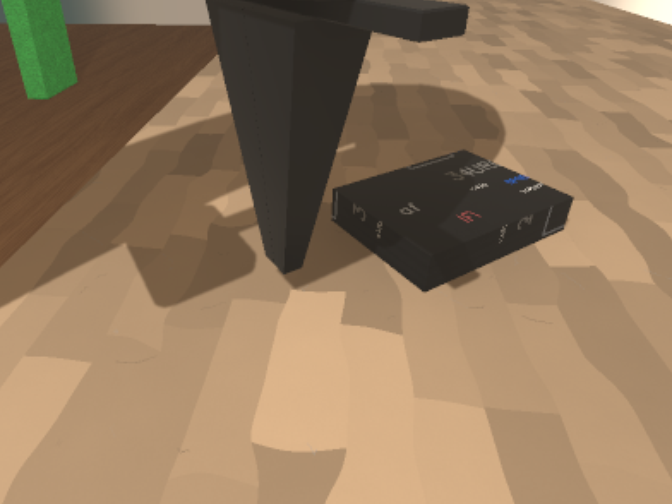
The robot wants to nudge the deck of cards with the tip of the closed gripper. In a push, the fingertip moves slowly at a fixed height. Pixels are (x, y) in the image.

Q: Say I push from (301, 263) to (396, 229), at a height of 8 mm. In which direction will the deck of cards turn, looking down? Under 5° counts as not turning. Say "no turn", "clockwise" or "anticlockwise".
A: no turn
